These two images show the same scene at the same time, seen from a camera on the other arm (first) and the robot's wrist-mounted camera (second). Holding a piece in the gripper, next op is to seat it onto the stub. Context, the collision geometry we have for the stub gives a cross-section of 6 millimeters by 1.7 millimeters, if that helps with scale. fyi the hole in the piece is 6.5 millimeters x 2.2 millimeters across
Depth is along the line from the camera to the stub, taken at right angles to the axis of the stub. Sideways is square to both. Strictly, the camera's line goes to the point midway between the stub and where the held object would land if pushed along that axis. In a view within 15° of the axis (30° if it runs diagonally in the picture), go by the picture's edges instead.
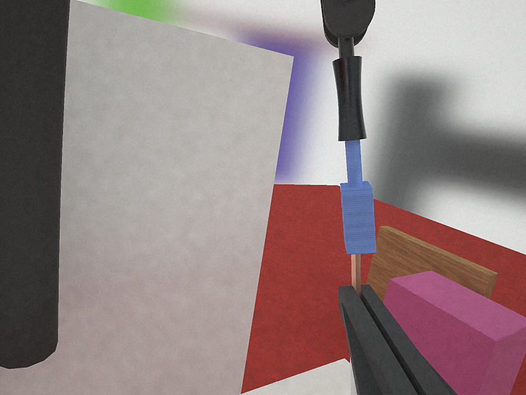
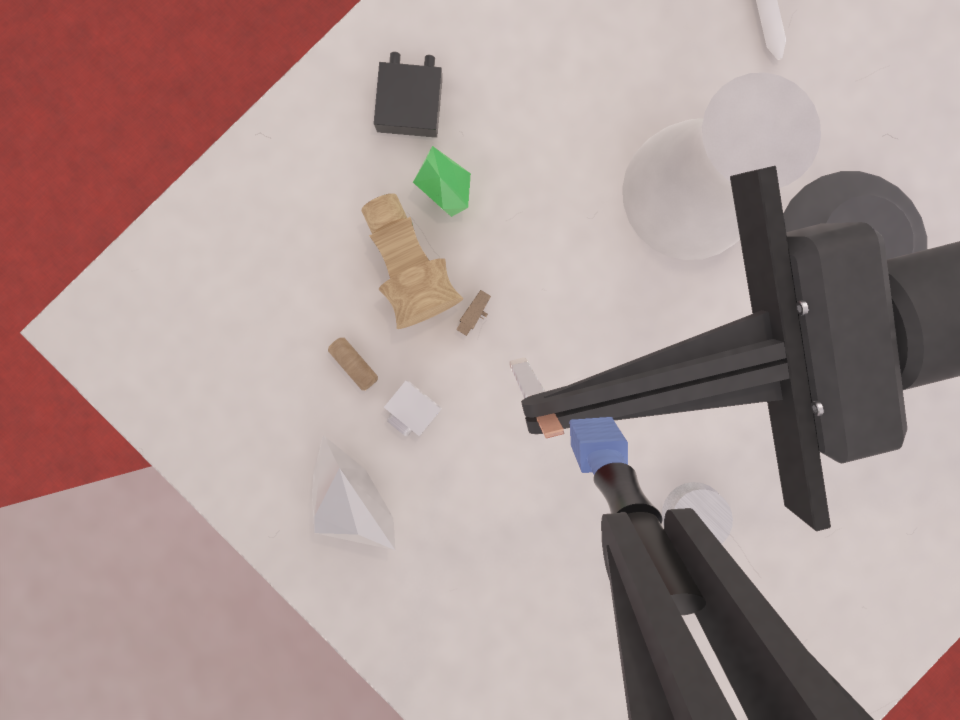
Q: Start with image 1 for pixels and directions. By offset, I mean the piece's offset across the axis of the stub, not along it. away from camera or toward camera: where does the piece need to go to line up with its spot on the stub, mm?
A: away from camera, 11.0 mm
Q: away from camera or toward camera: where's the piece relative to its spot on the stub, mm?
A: toward camera, 11.0 mm
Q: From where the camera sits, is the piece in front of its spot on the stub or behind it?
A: in front
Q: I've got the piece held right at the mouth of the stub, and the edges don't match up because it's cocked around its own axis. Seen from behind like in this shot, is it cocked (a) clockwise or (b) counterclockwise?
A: a
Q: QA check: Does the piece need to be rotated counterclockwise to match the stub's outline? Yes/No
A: Yes
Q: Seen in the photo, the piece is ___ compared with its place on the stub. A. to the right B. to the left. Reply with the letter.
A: A
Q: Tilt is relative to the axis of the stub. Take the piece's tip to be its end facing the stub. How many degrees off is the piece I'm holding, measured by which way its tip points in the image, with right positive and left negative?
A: 3°
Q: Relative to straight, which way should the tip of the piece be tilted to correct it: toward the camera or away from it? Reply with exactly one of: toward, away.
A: away
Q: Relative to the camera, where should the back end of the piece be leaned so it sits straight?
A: Toward the camera
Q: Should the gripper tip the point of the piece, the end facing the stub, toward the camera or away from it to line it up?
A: Away from it
